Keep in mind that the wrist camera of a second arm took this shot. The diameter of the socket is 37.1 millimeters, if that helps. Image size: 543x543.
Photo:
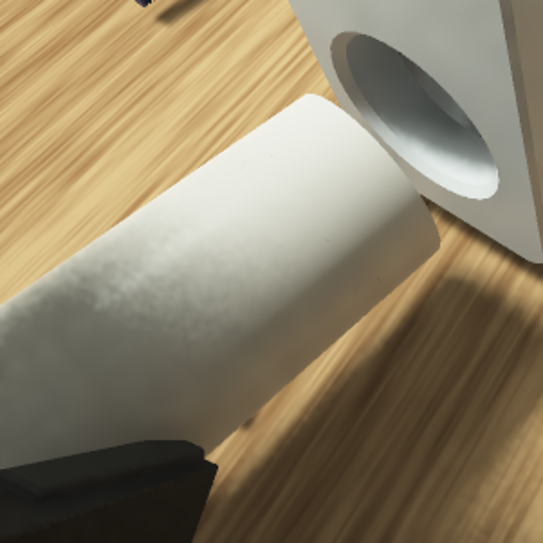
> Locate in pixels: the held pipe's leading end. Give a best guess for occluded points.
(370, 177)
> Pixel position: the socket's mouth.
(413, 121)
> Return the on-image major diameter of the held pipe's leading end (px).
203 px
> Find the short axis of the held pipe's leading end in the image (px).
51 px
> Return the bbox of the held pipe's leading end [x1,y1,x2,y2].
[301, 93, 440, 252]
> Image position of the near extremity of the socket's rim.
(441, 93)
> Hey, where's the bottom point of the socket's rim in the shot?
(482, 190)
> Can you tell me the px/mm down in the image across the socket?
5.4
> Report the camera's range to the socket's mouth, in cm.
14.0 cm
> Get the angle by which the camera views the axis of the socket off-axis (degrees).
69 degrees
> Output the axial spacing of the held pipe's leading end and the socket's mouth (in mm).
14 mm
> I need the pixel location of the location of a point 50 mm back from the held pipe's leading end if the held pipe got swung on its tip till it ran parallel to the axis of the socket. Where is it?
(145, 398)
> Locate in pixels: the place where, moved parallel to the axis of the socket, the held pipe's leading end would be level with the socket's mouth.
(421, 127)
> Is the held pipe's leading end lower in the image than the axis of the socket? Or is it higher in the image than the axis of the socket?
Lower
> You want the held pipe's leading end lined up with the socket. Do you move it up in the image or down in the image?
Up
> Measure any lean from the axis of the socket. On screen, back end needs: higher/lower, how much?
Lower, 6°
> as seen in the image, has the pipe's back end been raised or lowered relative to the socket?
it's been raised.
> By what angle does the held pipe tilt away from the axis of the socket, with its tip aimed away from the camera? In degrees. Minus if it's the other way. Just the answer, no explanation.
-1
